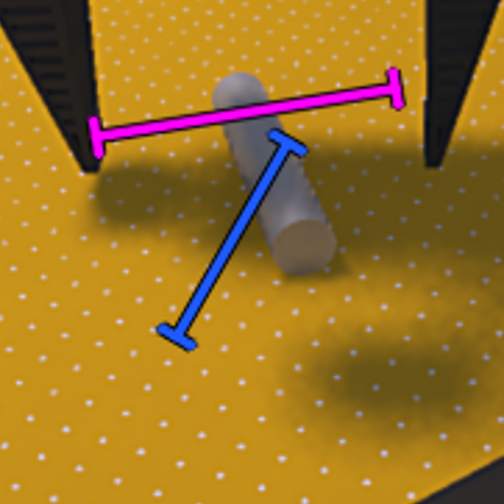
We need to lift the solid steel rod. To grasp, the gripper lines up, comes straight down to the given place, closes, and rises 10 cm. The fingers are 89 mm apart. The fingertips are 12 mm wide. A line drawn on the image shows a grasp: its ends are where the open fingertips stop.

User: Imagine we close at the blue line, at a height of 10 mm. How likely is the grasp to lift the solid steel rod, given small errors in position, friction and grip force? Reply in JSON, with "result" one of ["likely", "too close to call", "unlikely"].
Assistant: {"result": "unlikely"}
